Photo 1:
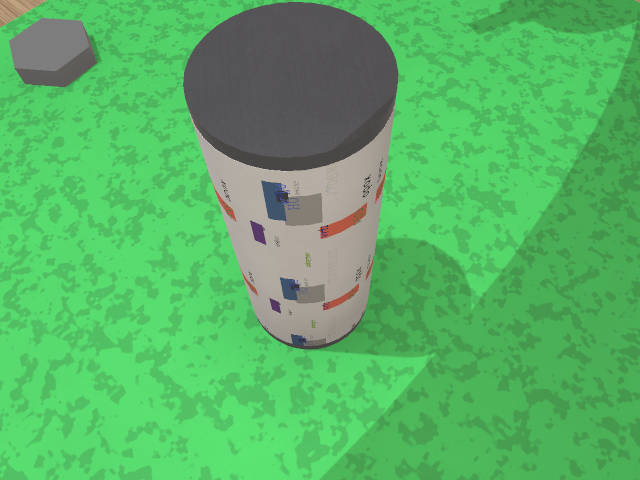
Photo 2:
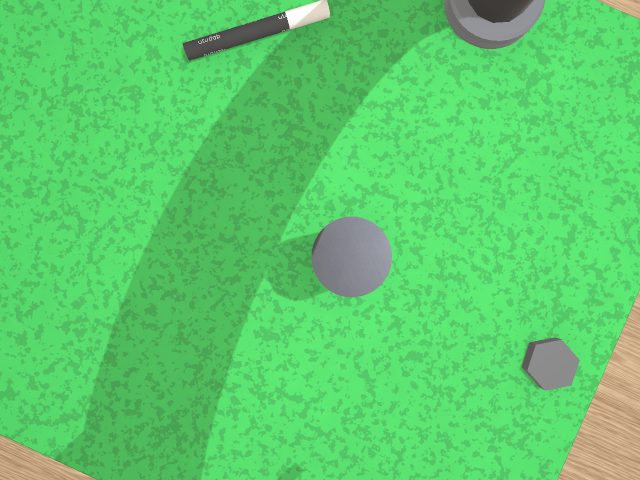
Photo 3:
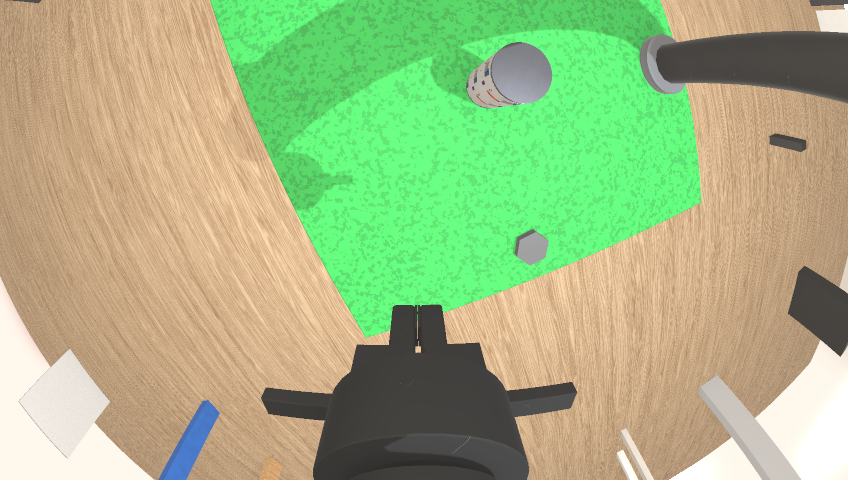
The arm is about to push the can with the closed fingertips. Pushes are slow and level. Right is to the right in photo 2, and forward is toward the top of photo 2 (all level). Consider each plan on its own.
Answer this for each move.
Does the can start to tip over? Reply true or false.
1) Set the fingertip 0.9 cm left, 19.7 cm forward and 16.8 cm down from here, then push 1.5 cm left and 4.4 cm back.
true
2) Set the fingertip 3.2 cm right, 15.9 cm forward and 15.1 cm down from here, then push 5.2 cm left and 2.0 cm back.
true
